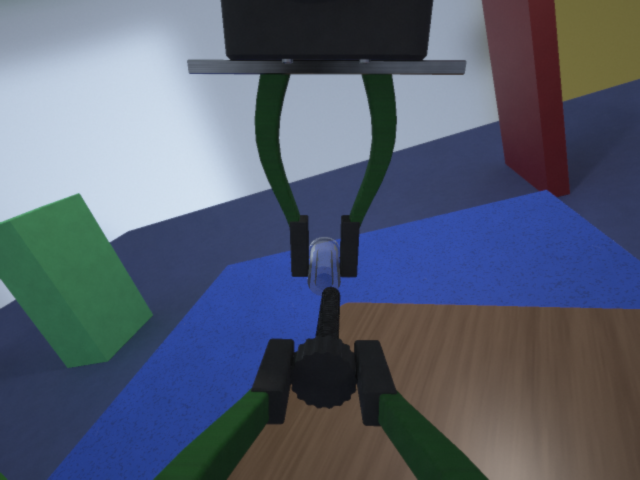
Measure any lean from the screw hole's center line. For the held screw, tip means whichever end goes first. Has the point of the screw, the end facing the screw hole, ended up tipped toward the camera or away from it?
Away from it
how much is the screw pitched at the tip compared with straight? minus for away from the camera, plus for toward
-3°
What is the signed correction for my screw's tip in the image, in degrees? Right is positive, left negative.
-3°
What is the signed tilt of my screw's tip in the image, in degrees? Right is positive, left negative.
3°
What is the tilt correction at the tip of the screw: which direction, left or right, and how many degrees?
Left, 3°
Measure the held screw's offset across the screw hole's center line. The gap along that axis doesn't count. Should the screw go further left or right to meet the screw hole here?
left
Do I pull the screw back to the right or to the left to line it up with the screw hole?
left
